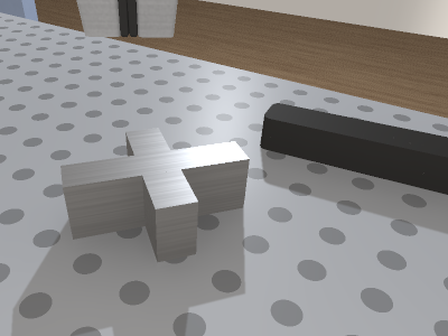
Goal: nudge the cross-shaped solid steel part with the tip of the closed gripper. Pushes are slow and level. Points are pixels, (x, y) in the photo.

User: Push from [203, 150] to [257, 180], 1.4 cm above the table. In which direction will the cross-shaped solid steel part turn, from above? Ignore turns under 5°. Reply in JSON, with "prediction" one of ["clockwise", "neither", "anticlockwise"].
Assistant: {"prediction": "clockwise"}
